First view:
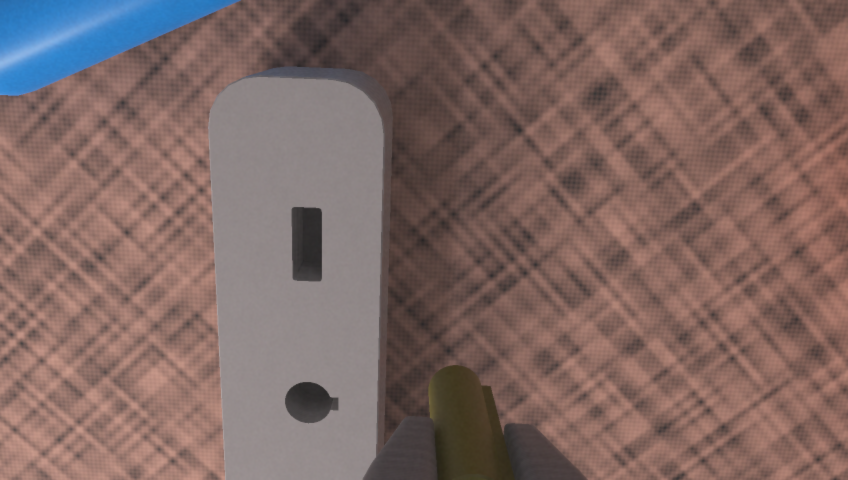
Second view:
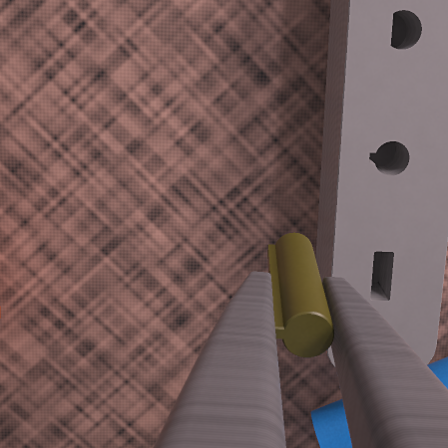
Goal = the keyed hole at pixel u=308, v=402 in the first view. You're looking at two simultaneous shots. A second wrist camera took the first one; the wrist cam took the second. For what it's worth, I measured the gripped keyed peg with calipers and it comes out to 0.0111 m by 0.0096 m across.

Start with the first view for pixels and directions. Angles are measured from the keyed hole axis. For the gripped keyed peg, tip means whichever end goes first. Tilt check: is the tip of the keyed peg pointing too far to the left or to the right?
left
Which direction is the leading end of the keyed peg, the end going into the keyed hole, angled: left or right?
left
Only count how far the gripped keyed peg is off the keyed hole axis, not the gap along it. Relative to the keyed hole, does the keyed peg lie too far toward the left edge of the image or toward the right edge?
It lies too far toward the right edge.
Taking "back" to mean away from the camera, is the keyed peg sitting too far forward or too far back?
too far forward
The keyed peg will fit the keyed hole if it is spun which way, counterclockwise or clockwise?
counterclockwise
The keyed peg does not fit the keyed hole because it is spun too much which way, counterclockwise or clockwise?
clockwise
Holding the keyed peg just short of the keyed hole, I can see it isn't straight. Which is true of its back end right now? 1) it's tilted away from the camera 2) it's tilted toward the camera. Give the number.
2
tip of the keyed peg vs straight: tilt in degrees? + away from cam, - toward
+3.5°
